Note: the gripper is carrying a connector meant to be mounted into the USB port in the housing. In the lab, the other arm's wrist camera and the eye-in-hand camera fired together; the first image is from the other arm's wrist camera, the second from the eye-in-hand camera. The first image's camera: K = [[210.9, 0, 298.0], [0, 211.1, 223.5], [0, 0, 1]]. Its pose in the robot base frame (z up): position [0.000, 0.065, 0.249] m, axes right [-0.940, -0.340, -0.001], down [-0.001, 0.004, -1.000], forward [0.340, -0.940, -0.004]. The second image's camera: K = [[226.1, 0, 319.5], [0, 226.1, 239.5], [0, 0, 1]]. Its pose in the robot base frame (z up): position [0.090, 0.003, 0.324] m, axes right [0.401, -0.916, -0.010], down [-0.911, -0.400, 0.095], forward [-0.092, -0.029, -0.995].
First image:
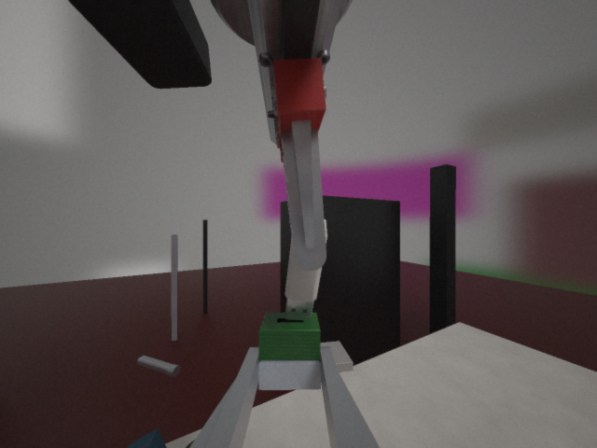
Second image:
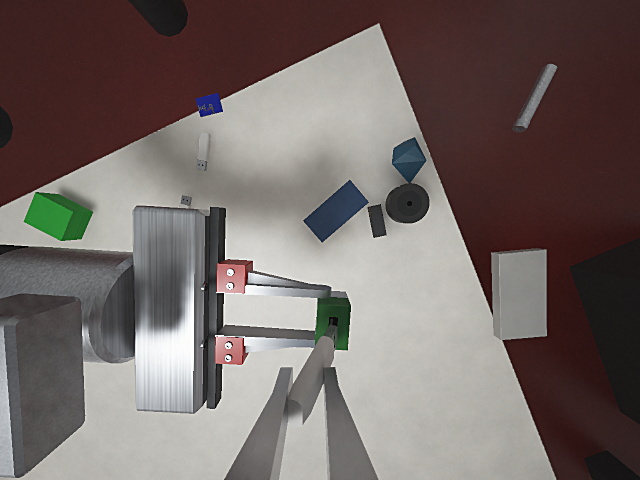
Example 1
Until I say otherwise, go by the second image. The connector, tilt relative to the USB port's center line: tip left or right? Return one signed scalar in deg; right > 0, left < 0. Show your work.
Tip at (333, 334)
30 mm back along its center line: (313, 374)
If it were straight, that would be at (338, 371)
The difference has a component of 25.2 px left
At about 2.35 px/mm, that's 25.2 / 2.35 = 10.7 mm
Its tail end leans asin(10.7 / 30) = 21° that way, so its tip points right
So: 21

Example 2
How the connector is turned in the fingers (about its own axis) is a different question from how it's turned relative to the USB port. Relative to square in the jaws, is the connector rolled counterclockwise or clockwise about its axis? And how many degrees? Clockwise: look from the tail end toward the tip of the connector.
Counterclockwise, 1 degree

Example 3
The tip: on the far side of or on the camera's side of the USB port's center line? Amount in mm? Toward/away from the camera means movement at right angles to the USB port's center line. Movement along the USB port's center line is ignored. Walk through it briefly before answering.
The second image: tip at (333, 334), USB port at (332, 327)
The first image: tip at (297, 316), USB port at (290, 320)
Let g be the gap along the axis, d the offset away from the second image's camera, and s the offset to the right in the second image
s ≈ -0.2 mm
In the second image it looks 3.7 mm out along the axis: 0.45 g + 0.89 d = 3.7
In the first image it looks 1.4 mm out along the axis: 0.92 g + 0.06 d + 0.4 s = 1.4
Solving: g = 1.4 mm, d = 3.5 mm
So: Far side, 3.5 mm

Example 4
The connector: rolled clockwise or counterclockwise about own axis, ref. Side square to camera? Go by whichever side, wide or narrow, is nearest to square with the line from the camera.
Counterclockwise

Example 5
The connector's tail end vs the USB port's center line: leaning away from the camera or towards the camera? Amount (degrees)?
Away, 3 degrees
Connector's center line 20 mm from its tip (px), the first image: (302, 280)
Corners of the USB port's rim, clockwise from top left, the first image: (277, 318), (303, 317), (303, 322), (276, 322)
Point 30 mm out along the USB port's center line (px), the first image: (290, 256)
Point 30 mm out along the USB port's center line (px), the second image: (337, 361)
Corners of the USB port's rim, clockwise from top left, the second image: (329, 316), (338, 317), (336, 338), (327, 338)
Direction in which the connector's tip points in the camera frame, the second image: [0.34, -0.19, 0.92]
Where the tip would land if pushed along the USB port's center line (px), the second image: (333, 333)
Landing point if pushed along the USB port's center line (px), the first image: (297, 319)
